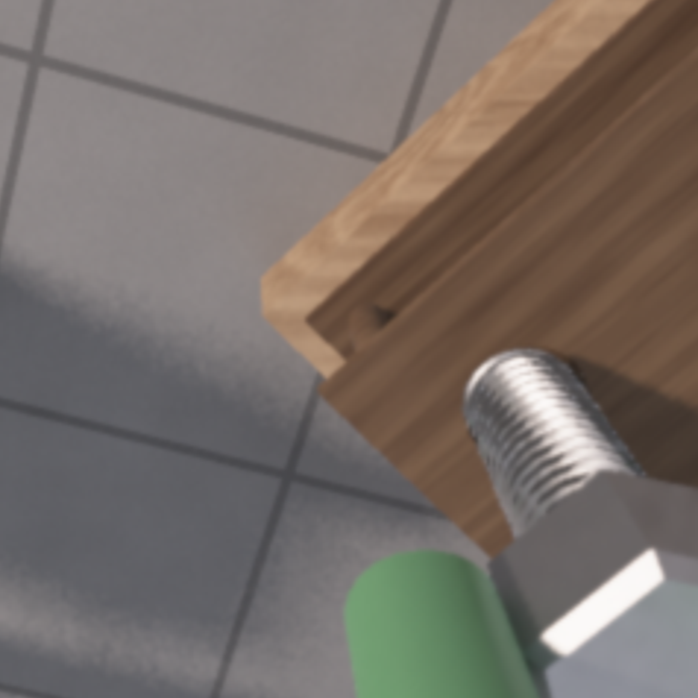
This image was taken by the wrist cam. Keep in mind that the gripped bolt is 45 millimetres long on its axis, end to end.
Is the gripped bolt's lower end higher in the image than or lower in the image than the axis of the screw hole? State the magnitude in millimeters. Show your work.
Tip at (519, 399), screw hole at (527, 405)
Gap along the axis ≈ 3.4 mm
Pushed straight in, it lands at (511, 386)
Its miss has a component of 19.4 px toward the top of the picture
Scale that way ≈ 8.8 px/mm
Offset = 19.4 / 8.8 = 2.2 mm
Answer: Higher, 2.2 mm
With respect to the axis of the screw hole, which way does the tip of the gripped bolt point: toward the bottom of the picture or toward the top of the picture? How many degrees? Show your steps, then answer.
Tip at (519, 399)
30 mm back along its center line: (612, 567)
If it were straight, that would be at (615, 554)
The difference has a component of 13.5 px toward the bottom of the picture
At about 11.51 px/mm, that's 13.5 / 11.51 = 1.2 mm
Its rear end leans asin(1.2 / 30) = 2° that way, so its tip points toward the top of the picture
Answer: Up, 2°
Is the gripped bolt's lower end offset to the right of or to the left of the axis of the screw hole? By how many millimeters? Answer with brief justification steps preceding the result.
Tip at (519, 399), screw hole at (527, 405)
Gap along the axis ≈ 3.4 mm
Pushed straight in, it lands at (511, 386)
Its miss has a component of 17.0 px left
Scale that way ≈ 9.51 px/mm
Offset = 17.0 / 9.51 = 1.8 mm
Answer: Left, 1.8 mm
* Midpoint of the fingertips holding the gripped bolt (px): (642, 610)
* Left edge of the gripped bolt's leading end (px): (463, 399)
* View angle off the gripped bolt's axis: 29°
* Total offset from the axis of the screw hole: 2.8 mm
